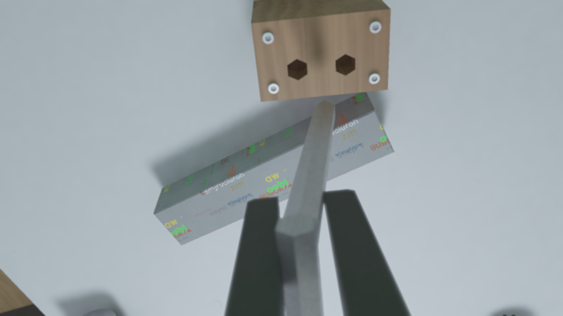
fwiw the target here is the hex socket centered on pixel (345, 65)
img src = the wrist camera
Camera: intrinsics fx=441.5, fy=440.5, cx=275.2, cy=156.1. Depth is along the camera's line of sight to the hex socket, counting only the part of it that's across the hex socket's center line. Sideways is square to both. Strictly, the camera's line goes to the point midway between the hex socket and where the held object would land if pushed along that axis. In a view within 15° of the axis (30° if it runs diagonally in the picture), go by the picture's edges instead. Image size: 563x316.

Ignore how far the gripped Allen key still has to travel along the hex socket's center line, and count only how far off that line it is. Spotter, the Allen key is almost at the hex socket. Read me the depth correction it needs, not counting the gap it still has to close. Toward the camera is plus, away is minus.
+7.1 mm
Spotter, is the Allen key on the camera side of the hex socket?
No
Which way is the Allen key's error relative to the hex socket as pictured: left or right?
Left
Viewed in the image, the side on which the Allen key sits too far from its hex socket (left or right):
Left
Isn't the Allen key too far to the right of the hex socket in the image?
No
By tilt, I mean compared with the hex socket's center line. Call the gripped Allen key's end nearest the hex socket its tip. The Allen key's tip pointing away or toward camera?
away
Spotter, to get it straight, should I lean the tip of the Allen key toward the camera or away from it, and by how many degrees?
Toward the camera, 11.3°
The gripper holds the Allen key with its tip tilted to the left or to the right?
The tip is tilted to the right.
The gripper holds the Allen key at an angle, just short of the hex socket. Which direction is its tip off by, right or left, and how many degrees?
Right, 6.6 degrees
